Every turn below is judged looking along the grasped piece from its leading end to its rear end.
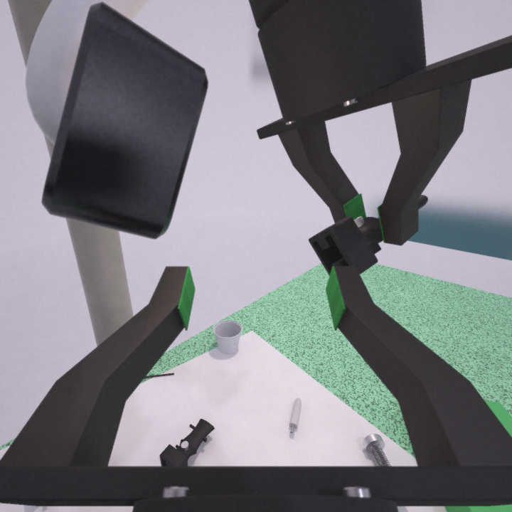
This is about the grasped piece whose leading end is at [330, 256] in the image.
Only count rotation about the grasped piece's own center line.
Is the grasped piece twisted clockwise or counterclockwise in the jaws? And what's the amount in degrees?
27.5 degrees counterclockwise
